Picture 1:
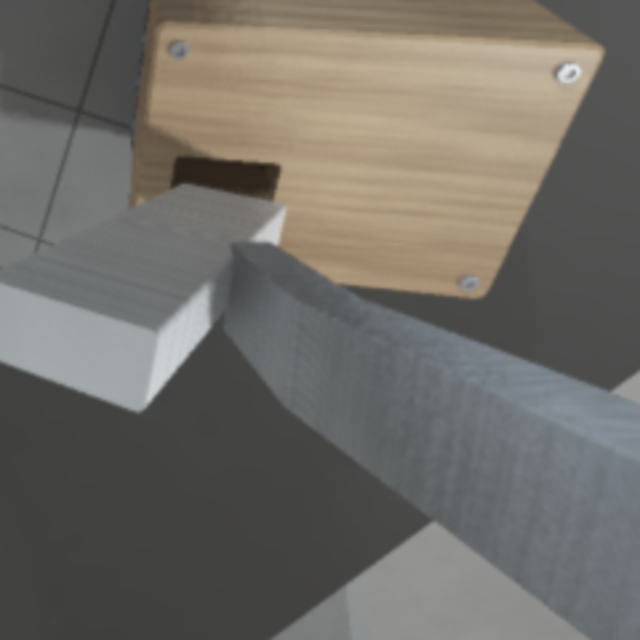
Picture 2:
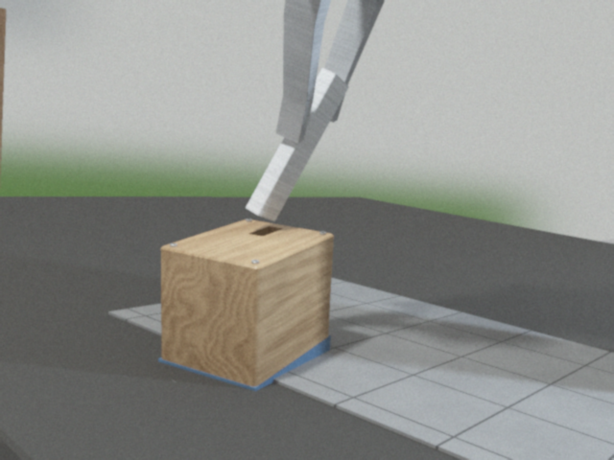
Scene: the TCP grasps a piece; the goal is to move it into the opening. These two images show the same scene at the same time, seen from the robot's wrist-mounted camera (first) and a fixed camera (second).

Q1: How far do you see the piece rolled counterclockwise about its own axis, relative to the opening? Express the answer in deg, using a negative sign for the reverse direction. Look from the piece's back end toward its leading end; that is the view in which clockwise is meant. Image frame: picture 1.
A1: 0

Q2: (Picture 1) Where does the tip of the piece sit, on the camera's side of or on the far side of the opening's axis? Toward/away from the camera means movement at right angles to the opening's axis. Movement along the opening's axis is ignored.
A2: Far side

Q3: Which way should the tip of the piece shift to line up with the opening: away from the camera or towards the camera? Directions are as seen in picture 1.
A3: Towards

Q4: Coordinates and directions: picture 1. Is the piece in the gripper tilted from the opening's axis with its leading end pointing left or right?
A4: Right

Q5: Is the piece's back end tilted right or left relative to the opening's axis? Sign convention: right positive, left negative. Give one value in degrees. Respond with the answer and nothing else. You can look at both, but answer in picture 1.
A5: -13

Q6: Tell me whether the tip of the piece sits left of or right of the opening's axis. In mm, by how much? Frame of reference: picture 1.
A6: 0.5 mm left

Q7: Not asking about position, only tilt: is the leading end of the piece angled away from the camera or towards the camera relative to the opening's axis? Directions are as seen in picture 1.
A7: Away

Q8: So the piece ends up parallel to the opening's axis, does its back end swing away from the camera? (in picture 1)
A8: Yes

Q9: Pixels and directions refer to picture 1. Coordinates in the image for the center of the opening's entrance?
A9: [224, 179]

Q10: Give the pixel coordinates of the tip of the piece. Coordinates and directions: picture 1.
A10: [227, 215]

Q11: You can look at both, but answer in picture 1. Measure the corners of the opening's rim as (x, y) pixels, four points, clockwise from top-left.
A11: [175, 155], [283, 164], [272, 203], [169, 193]

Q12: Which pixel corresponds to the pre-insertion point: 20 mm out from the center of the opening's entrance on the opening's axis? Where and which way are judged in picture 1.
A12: [231, 226]

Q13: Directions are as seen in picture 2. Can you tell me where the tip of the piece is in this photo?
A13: [260, 214]

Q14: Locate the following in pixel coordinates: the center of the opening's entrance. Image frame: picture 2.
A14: [266, 231]

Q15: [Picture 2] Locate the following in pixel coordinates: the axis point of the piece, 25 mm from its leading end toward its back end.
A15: [280, 177]

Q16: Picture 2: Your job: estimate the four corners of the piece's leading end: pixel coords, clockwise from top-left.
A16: [245, 207], [262, 214], [275, 221], [258, 215]

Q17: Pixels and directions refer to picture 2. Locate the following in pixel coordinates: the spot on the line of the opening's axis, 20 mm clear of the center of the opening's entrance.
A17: [267, 198]

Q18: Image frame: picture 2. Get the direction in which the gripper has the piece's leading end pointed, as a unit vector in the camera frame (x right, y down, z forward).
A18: [-0.48, 0.87, 0.08]

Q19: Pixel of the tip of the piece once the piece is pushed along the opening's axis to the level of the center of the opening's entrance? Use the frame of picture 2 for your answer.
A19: [260, 230]

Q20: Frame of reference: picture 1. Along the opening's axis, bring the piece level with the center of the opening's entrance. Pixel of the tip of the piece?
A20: [224, 193]

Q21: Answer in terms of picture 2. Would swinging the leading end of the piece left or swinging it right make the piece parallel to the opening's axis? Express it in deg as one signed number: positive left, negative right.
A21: -27

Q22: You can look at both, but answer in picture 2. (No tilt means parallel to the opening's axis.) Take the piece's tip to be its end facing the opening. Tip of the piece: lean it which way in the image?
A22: Right
